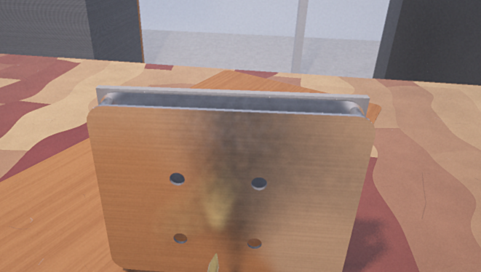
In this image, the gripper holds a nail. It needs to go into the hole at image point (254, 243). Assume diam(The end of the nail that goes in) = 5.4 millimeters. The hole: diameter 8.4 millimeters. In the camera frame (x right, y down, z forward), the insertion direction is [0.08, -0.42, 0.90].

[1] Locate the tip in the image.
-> [216, 253]
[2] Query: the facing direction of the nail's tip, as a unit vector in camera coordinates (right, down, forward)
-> [0.16, -0.38, 0.91]
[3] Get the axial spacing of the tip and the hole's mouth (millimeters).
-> 8.3 mm
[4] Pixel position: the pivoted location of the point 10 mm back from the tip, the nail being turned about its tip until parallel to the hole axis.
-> [214, 269]
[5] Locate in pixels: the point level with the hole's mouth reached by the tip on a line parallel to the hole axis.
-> [217, 241]
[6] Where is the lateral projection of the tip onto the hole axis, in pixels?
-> [254, 255]
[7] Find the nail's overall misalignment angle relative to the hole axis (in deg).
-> 5 deg
